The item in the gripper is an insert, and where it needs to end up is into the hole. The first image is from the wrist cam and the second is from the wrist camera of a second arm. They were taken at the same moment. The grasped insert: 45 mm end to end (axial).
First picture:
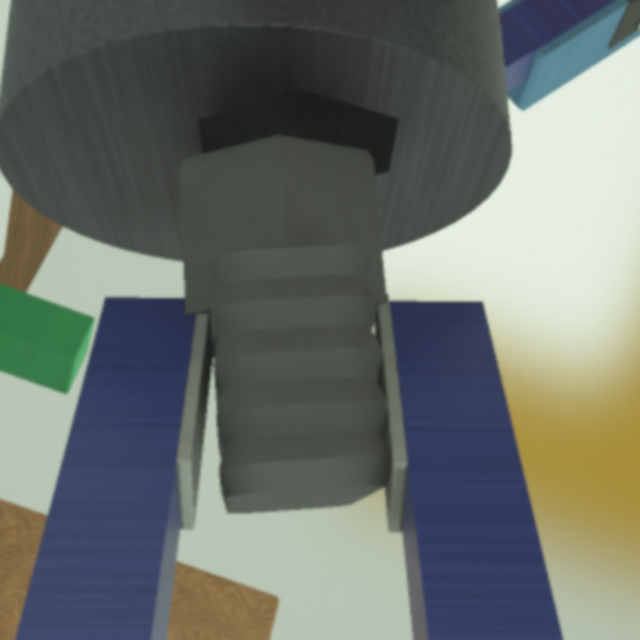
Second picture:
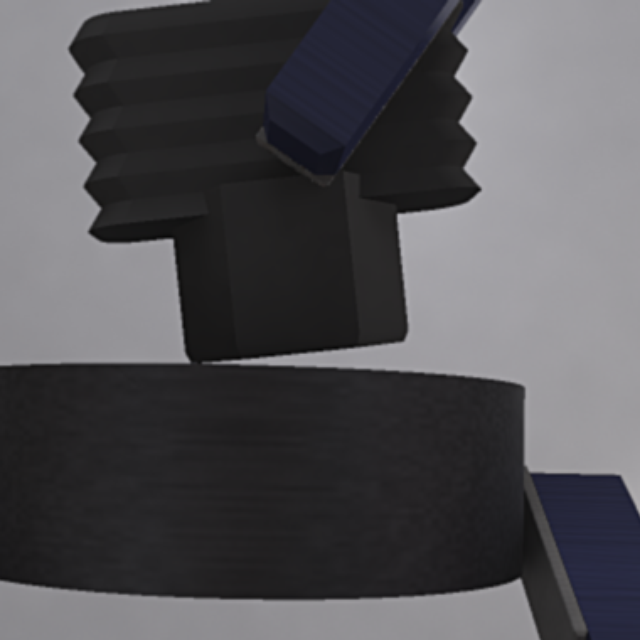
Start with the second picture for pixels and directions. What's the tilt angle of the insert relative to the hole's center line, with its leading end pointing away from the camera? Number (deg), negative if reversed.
4
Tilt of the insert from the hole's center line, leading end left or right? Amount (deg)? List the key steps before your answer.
Leading end at [297, 353]
30 mm back along its center line: [274, 132]
If it were straight, that would be at [302, 135]
The difference has a component of 27.4 px left
At about 7.35 px/mm, that's 27.4 / 7.35 = 3.7 mm
Its back end leans asin(3.7 / 30) = 7° that way, so its leading end points right
Final answer: Right, 7 degrees
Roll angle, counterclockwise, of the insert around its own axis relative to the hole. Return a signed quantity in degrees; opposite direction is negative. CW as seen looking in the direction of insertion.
-2
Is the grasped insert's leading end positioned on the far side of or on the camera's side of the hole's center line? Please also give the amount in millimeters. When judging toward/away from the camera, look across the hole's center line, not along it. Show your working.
The second picture: leading end at [297, 353], hole at [297, 383]
The first picture: leading end at [273, 172], hole at [297, 146]
Let g be the gap along the axis, d the offset away from the second picture's camera, and s the offset to the right in the second picture
s ≈ 0.0 mm
In the second picture it looks 4.1 mm out along the axis: 1.0 g - 0.06 d = 4.1
In the first picture it looks -3.5 mm across the axis (right is positive): -1.0 d + 0.07 s = -3.5
Solving: g = 4.3 mm, d = 3.5 mm
Final answer: Far side, 3.5 mm
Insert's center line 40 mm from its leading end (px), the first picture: [294, 458]
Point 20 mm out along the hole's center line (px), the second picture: [300, 233]
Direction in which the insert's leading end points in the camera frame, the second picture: [0.10, 0.99, 0.02]
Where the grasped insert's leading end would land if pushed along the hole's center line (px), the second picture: [296, 384]
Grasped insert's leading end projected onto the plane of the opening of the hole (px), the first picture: [273, 146]
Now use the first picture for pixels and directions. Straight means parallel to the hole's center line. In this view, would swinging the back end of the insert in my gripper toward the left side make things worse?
No
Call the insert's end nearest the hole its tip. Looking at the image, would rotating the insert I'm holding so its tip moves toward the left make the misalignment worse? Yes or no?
Yes
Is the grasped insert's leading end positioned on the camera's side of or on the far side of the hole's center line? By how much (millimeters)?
Camera's side, 0.2 mm
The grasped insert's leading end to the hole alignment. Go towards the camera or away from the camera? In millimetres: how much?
Away, 0.2 mm
